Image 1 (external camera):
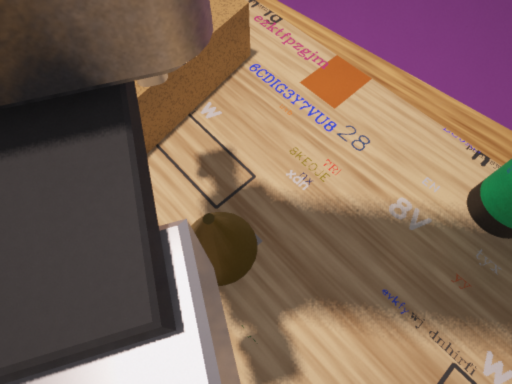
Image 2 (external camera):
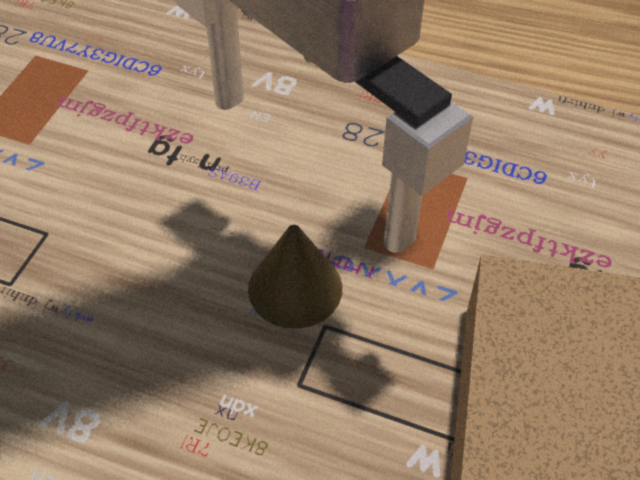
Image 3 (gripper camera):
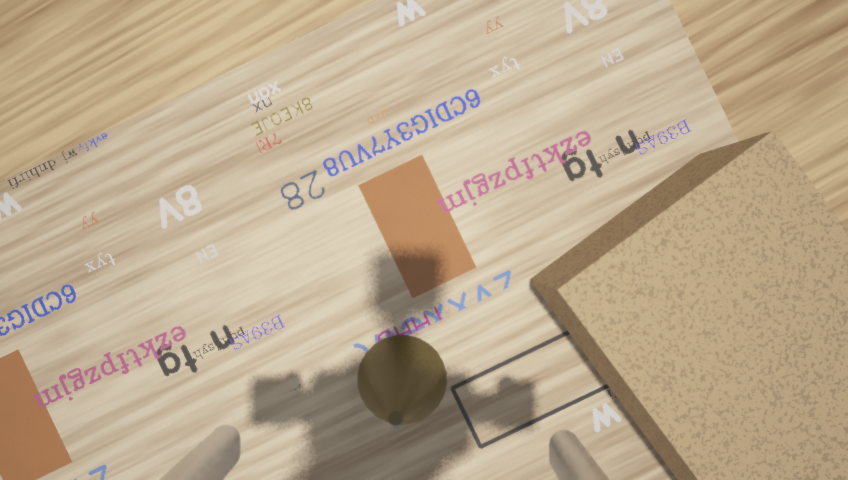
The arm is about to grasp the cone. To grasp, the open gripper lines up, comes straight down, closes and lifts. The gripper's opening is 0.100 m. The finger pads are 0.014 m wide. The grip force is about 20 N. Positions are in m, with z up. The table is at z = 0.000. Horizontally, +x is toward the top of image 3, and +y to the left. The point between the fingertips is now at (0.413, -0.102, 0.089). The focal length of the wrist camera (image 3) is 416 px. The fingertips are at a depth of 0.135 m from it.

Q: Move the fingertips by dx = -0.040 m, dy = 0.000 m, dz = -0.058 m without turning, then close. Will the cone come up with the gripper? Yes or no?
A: No

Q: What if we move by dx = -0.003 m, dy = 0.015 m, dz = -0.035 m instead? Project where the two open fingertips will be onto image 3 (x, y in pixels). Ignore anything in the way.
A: (242, 411) and (487, 415)
